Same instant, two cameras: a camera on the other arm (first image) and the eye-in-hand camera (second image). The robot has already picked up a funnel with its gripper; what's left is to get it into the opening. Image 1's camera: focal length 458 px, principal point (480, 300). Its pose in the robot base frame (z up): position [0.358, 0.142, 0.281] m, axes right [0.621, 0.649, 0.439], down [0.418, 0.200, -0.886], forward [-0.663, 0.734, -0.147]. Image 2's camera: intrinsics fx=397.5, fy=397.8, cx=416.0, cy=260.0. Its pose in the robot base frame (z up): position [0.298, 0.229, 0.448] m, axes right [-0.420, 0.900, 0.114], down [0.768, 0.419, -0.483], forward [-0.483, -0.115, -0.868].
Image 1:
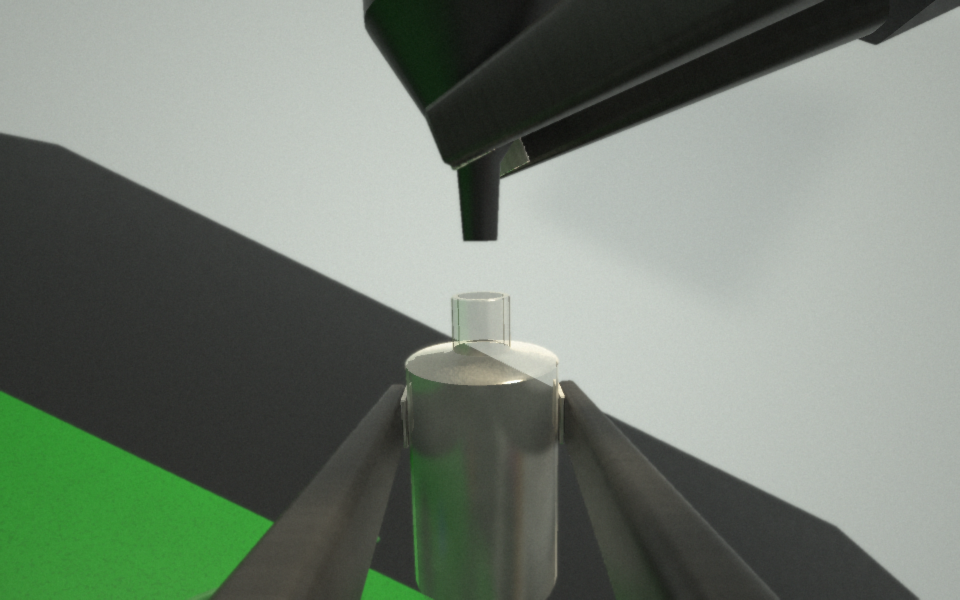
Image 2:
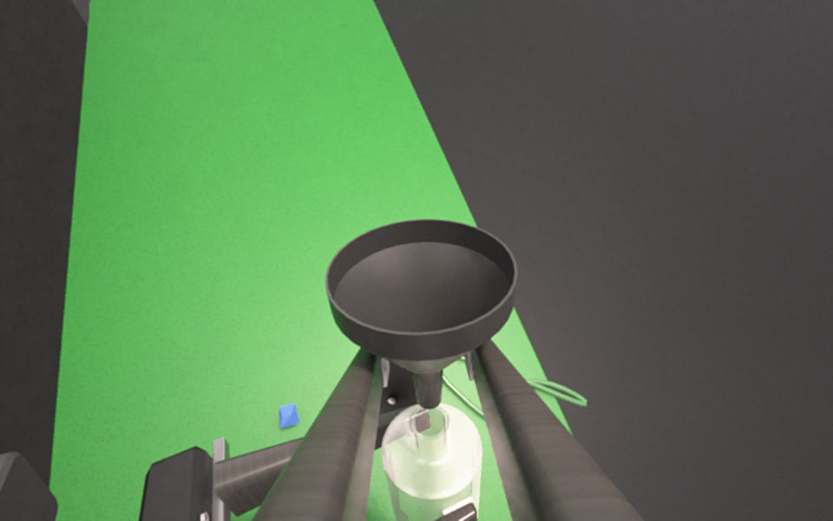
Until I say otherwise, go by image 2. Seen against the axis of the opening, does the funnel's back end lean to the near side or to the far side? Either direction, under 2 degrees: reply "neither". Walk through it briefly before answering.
Tip at (429, 398)
50 mm back along its center line: (423, 308)
If it were straight, that would be at (423, 309)
The difference has a component of 0.6 px to the far side
At about 1.98 px/mm, that's 0.6 / 1.98 = 0.3 mm
Its back end leans asin(0.3 / 50) = 0° that way
So: neither
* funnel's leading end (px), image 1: (480, 240)
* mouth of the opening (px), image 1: (480, 295)
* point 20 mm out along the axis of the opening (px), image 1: (479, 228)
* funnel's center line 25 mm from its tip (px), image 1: (478, 154)
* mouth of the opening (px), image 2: (429, 421)
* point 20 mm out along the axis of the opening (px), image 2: (427, 393)
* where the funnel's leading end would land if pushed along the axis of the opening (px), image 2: (430, 421)
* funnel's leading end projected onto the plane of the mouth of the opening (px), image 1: (481, 295)
